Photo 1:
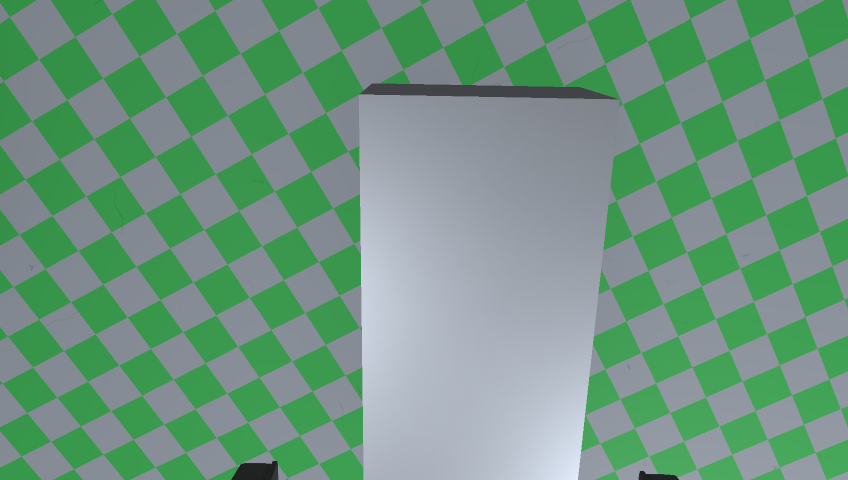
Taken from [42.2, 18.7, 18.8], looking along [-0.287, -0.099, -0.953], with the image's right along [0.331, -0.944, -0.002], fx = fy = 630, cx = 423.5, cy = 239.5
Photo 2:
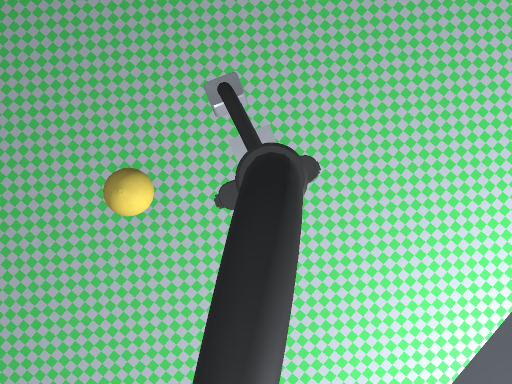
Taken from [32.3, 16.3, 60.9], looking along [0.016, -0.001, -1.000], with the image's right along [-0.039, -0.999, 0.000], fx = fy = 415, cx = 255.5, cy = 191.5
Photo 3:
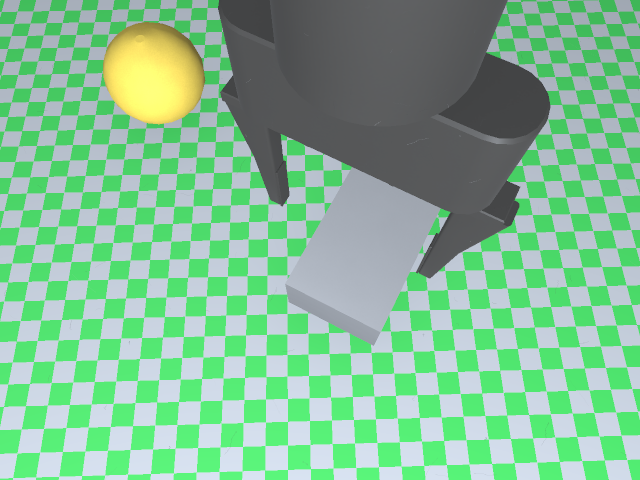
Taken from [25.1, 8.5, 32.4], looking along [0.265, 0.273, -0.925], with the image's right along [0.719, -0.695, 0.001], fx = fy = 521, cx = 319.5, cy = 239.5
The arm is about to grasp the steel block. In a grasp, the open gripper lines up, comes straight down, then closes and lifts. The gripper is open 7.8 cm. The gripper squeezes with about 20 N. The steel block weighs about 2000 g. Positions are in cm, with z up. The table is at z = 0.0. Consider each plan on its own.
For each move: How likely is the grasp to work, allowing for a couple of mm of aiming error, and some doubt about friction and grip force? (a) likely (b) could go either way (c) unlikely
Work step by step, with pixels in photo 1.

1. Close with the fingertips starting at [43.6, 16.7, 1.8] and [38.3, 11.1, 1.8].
Open fingertips: [519, 9] and [632, 267]
Their height above the table: 1.8 cm
Way in: clear.
The fingers overlap it by 2.1 cm from their tips.
They meet a corner or a slope.
That's too steep for friction to hold.
Answer: c

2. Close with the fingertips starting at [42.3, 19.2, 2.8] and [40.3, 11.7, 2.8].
Open fingertips: [409, 25] and [657, 204]
Their height above the table: 2.8 cm
Way in: clear.
The fingers overlap it by 1.1 cm from their tips.
They meet a corner or a slope.
That's too steep for friction to hold.
Answer: c
